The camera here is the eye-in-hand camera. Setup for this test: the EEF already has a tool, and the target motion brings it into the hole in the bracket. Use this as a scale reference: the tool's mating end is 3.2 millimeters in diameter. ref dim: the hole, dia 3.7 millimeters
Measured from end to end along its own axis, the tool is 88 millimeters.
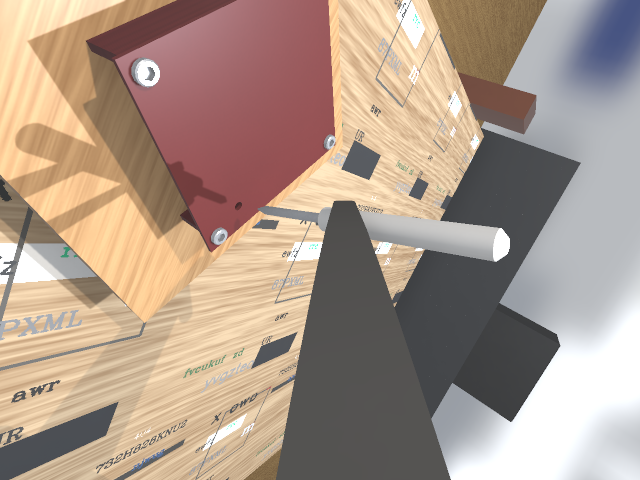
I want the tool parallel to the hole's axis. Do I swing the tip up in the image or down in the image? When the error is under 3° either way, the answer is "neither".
up
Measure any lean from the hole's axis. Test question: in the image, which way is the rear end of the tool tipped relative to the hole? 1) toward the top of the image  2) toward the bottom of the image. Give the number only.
1
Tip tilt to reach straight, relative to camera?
16° toward the camera.
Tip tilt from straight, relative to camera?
16° away from the camera.
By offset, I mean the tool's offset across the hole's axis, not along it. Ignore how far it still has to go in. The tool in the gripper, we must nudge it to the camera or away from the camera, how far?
Away from the camera, 4 mm.
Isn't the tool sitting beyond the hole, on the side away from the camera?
No
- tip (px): [257, 208]
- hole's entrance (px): [238, 206]
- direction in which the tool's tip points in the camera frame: [-0.76, -0.14, 0.63]
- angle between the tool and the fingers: 58°
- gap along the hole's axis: 12 mm
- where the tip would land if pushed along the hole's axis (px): [236, 196]
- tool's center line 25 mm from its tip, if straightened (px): [308, 239]
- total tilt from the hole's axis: 22°
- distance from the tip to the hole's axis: 5 mm
